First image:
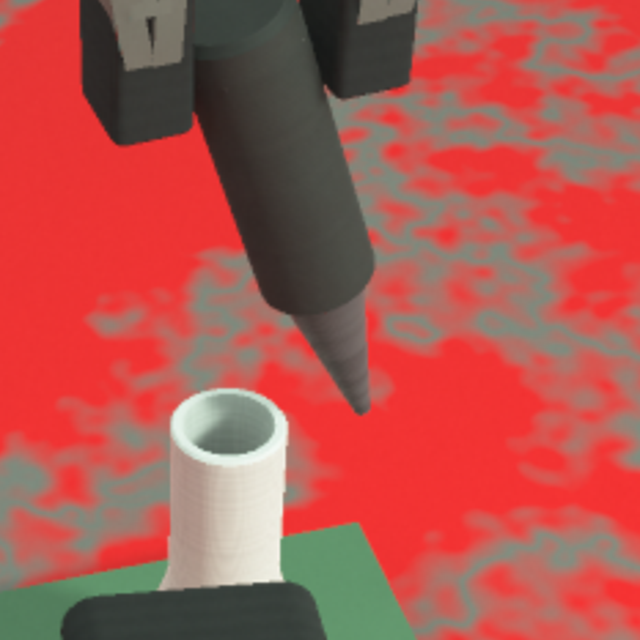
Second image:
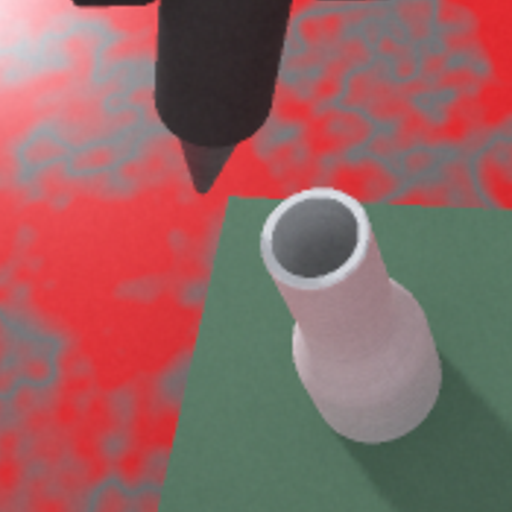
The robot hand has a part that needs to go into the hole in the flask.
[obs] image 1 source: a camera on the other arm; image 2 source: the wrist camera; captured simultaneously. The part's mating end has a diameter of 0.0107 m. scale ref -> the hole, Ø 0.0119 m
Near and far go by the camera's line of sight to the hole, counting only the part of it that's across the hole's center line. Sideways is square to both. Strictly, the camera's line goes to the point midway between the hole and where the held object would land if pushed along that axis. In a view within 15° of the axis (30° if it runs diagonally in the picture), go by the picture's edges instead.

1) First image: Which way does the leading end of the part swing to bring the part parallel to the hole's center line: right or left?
Left
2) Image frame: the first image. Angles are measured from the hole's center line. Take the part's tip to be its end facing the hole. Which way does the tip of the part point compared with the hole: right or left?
Right
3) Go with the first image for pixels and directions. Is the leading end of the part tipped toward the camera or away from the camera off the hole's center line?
Away
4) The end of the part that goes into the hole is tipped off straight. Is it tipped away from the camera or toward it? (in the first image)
away
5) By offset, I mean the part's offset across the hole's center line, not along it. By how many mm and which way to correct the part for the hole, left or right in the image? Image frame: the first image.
17 mm left
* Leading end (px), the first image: (362, 408)
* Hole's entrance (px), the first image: (228, 424)
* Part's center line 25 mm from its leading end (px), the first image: (315, 269)
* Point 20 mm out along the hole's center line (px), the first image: (232, 299)
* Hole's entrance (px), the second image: (315, 236)
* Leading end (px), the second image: (202, 186)
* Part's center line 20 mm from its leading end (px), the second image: (211, 115)
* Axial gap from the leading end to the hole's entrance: 3 mm
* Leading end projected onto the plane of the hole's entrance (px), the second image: (208, 197)
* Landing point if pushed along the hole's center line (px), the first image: (360, 427)
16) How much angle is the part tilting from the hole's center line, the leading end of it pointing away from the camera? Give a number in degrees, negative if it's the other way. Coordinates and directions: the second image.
9
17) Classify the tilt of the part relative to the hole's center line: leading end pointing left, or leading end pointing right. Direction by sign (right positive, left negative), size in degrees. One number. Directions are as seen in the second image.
-15
